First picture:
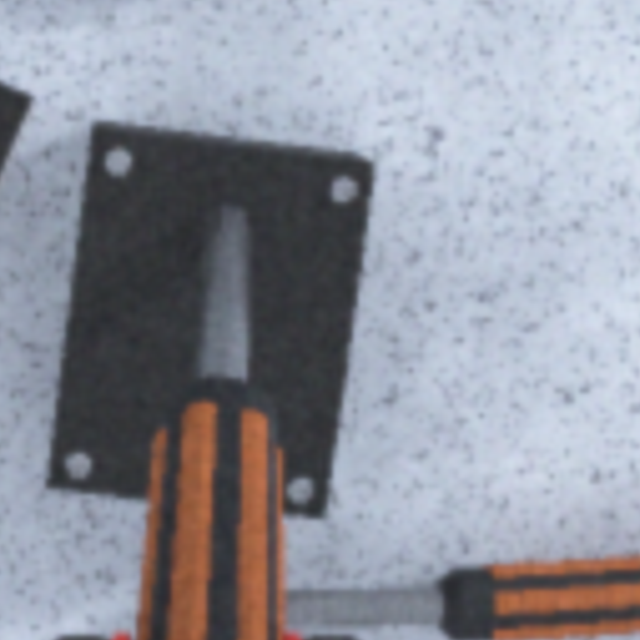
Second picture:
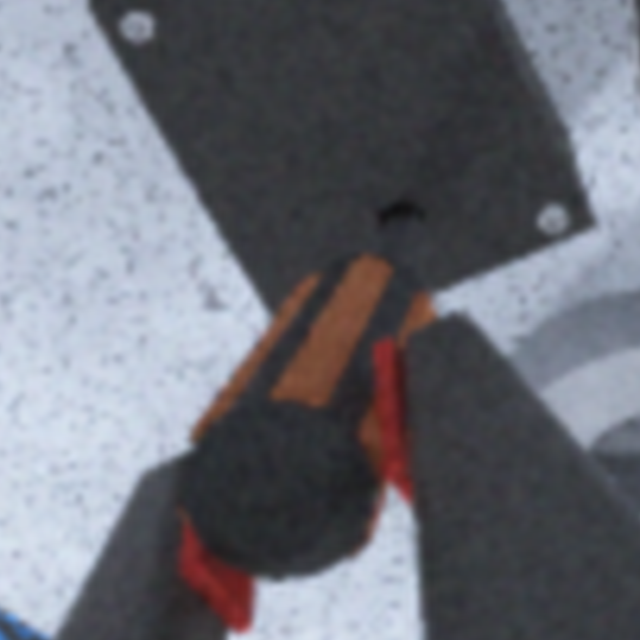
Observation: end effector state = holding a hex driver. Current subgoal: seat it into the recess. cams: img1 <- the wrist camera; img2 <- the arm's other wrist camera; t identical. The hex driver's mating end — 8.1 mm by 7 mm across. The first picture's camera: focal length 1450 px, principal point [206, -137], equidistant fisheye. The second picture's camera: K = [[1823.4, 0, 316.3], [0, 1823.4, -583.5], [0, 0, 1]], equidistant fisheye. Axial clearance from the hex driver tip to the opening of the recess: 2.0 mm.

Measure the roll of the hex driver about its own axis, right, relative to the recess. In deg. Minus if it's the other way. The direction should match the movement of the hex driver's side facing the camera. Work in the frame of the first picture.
11
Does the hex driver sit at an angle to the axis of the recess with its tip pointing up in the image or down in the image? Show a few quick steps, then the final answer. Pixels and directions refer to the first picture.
Tip at [227, 220]
50 mm back along its center line: [220, 392]
If it were straight, that would be at [247, 261]
The difference has a component of 136.7 px down in the image
At about 6.6 px/mm, that's 136.7 / 6.6 = 20.7 mm
Its tail end leans asin(20.7 / 50) = 24° that way, so its tip points up in the image
Answer: up
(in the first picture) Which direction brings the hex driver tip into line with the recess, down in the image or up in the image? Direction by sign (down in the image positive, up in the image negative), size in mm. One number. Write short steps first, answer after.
Tip at [227, 220], recess at [226, 228]
Gap along the axis ≈ 2.0 mm
Pushed straight in, it lands at [226, 219]
Its miss has a component of 9.3 px up in the image
Scale that way ≈ 5.47 px/mm
Offset = 9.3 / 5.47 = 1.7 mm
Answer: 1.7
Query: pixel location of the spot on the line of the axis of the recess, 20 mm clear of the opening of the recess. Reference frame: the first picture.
[232, 243]
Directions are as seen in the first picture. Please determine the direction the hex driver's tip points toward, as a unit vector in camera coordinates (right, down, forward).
[0.03, -0.30, 0.95]
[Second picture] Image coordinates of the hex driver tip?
[407, 236]
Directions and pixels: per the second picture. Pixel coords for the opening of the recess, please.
[401, 221]
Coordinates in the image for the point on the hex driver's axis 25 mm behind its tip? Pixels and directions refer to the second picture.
[391, 268]
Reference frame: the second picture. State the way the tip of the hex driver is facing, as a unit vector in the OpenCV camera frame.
[0.13, 0.27, 0.95]
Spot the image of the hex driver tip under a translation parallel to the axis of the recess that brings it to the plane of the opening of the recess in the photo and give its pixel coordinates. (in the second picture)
[406, 229]
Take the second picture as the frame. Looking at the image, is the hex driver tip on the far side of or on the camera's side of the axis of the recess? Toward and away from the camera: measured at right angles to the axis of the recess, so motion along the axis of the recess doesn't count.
far side
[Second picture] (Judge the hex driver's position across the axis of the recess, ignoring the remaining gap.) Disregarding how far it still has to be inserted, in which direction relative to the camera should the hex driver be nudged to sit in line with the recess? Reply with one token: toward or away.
toward
